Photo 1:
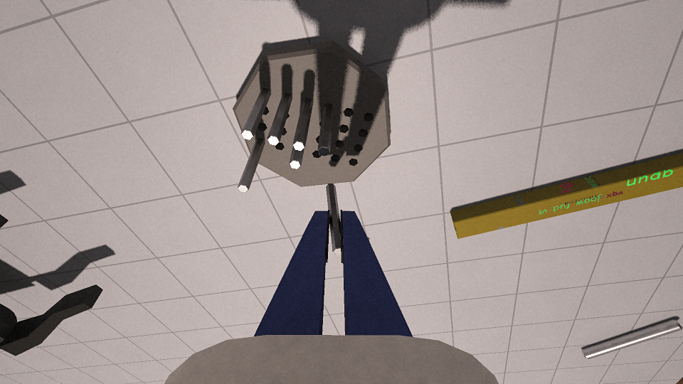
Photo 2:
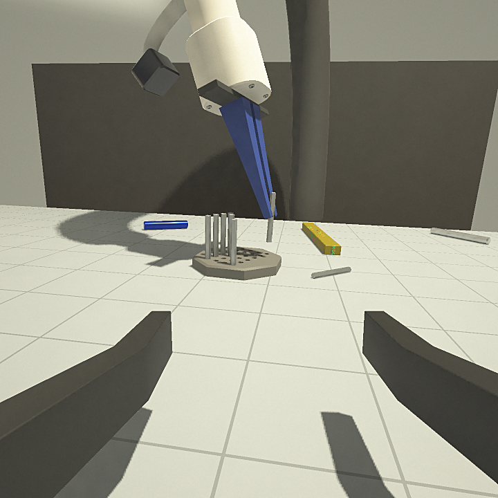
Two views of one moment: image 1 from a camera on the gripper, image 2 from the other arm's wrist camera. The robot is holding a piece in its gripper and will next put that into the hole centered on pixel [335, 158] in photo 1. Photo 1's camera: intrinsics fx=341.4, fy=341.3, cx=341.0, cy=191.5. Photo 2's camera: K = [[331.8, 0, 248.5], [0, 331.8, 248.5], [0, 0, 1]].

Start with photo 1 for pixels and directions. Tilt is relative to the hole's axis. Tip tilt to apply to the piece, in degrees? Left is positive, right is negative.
-7°

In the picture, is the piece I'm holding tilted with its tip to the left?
Yes

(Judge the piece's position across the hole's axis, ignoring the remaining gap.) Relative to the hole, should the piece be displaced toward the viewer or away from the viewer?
Toward the viewer

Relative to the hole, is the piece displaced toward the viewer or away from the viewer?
Away from the viewer

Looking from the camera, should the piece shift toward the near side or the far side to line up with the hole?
Near side

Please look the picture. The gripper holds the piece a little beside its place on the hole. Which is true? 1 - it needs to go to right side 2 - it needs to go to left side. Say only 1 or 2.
1

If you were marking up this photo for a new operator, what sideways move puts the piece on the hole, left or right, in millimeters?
Right, 1.5 mm

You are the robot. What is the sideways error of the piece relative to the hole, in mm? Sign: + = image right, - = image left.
-1.5 mm
